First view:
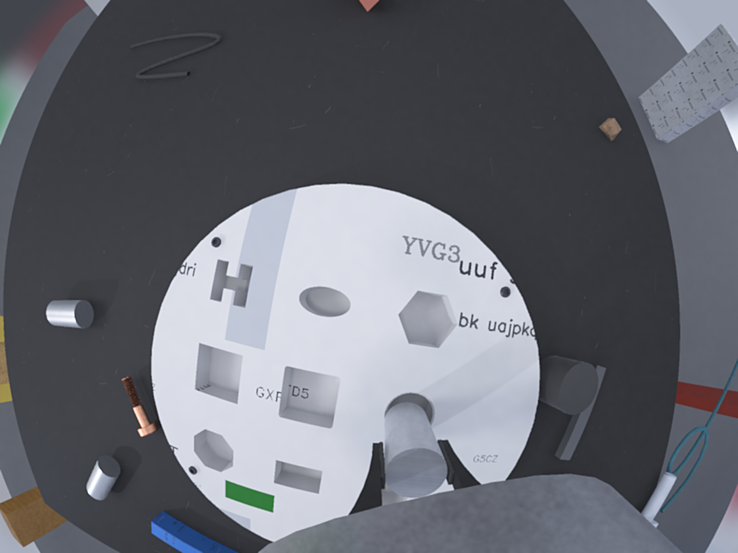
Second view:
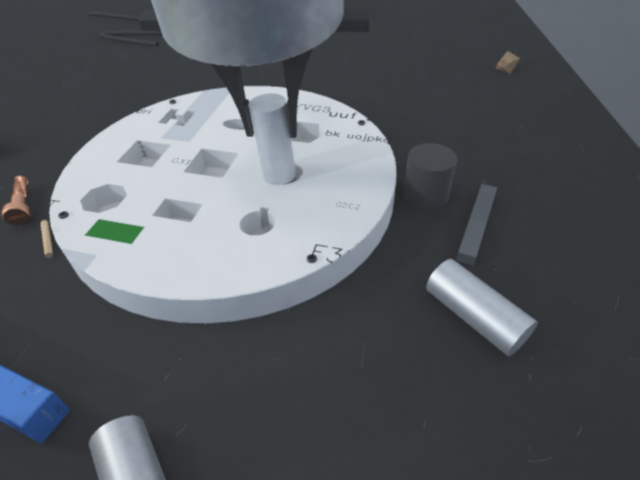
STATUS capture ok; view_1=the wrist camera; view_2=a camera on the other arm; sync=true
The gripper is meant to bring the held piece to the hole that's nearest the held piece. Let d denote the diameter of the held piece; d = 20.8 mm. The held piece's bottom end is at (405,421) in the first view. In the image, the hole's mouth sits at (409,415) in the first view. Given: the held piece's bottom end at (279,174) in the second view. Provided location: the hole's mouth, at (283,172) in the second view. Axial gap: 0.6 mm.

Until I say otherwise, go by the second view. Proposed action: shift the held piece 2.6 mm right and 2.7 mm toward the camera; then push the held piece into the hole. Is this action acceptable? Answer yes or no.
No. That move goes the wrong way. Tilt the held piece's back end 2° right, pivoting on its leading end. Shift the held piece 2.6 mm right and 2.7 mm away from the camera. Then push it straight in.
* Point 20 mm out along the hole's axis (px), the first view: (416,431)
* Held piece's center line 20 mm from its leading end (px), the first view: (409,438)
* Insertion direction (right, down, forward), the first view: [0.01, 0.11, 0.99]
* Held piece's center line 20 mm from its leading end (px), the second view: (274,147)
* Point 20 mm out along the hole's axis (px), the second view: (280,145)
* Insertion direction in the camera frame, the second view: [0.03, 0.70, 0.71]
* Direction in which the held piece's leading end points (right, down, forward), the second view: [0.07, 0.70, 0.71]
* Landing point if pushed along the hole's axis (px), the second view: (279,175)
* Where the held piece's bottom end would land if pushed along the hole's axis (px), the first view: (405,421)
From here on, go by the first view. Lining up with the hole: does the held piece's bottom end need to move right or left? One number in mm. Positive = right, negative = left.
2.9
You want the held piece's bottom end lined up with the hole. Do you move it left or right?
Right
